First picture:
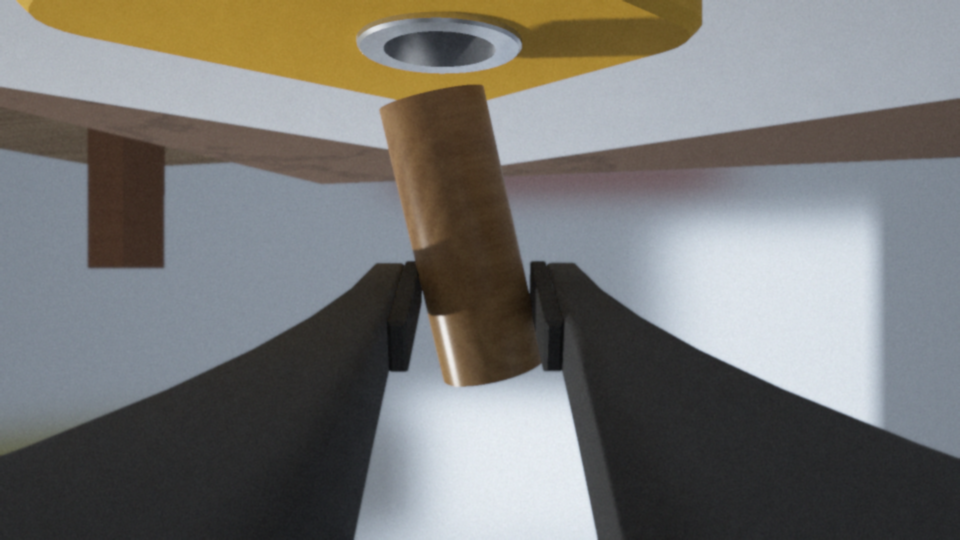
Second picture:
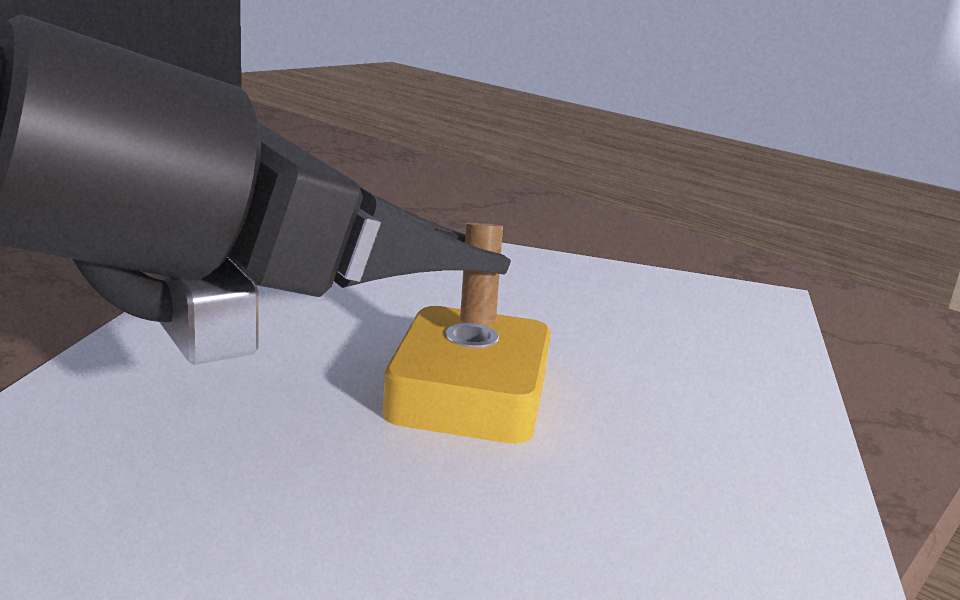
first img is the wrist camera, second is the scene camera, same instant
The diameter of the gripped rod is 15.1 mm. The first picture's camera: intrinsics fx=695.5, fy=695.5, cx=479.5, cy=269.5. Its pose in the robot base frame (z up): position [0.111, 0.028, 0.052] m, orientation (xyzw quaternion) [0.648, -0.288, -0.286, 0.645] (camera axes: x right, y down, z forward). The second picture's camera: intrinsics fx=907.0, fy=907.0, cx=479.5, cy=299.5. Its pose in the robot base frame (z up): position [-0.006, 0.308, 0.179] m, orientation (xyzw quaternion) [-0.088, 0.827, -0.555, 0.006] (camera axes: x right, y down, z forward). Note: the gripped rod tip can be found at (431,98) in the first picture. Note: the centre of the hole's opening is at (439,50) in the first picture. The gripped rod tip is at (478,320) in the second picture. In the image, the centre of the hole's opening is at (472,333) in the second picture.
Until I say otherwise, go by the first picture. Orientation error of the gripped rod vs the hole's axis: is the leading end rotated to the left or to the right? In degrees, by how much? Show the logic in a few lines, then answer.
Leading end at (431,98)
30 mm back along its center line: (478,304)
If it were straight, that would be at (431,312)
The difference has a component of 47.8 px to the right
At about 7.01 px/mm, that's 47.8 / 7.01 = 6.8 mm
Its back end leans asin(6.8 / 30) = 13° that way, so its leading end points to the left
Final answer: Left, 13 degrees
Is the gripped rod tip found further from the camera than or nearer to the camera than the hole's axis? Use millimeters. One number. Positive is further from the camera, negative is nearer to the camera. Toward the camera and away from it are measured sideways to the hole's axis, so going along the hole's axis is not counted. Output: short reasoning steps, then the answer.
The first picture: leading end at (431,98), hole at (439,50)
The second picture: leading end at (478,320), hole at (472,333)
Let g be the gap along the axis, d the offset away from the first picture's camera, and s the offset to the right in the first picture
s ≈ -1.2 mm
In the first picture it looks 6.5 mm out along the axis: 0.95 g + 0.3 d = 6.5
In the second picture it looks 1.9 mm across the axis (right is positive): 0.85 d - 0.52 s = 1.9
Solving: g = 6.4 mm, d = 1.5 mm
Final answer: 1.5
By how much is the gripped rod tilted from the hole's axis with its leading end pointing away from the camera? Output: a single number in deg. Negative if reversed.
-6
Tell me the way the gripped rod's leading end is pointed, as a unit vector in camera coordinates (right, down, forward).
[-0.22, -0.97, -0.12]
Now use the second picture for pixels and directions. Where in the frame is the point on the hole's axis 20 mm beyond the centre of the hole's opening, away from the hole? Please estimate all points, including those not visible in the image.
(476,289)
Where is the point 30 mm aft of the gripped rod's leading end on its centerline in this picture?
(482,248)
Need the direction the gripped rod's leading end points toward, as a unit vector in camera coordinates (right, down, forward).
[-0.07, 0.99, 0.14]
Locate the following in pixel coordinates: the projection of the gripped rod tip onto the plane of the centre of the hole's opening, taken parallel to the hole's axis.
(476,334)
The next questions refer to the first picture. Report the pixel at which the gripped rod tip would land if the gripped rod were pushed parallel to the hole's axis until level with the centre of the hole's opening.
(431,53)
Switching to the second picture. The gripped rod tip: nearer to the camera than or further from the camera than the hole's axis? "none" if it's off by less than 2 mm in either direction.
none
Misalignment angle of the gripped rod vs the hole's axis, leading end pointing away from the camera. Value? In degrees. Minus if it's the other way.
-15
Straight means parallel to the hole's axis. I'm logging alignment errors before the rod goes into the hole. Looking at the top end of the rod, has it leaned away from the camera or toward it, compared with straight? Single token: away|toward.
away
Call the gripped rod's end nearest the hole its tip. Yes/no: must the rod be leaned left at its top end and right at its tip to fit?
no
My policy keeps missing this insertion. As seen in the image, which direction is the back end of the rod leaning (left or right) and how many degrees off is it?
Left, 2 degrees
